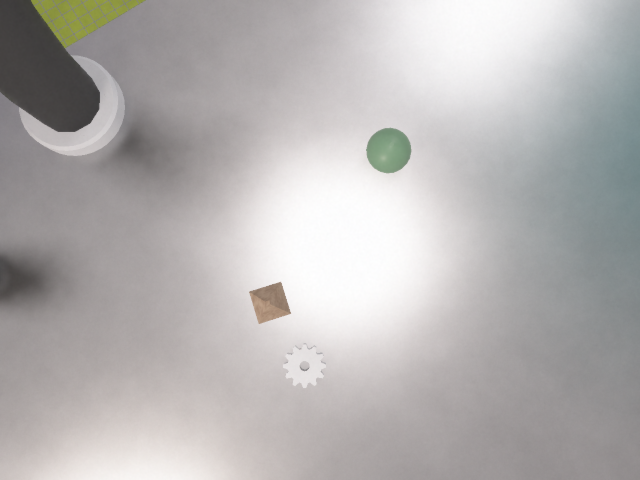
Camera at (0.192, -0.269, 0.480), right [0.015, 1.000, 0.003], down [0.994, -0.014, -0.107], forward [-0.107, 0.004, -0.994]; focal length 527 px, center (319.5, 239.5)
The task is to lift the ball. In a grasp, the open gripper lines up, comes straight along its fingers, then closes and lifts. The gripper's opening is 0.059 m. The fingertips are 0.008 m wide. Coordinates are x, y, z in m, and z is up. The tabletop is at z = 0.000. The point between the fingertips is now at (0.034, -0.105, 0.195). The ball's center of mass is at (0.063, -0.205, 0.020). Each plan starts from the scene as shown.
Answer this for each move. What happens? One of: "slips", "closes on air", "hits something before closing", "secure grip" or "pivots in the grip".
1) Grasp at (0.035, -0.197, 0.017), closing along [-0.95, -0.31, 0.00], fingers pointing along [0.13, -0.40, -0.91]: hits something before closing
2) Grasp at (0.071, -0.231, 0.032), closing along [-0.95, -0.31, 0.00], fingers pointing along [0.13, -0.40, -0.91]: closes on air
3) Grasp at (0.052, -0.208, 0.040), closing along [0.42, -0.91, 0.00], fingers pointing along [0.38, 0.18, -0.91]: closes on air
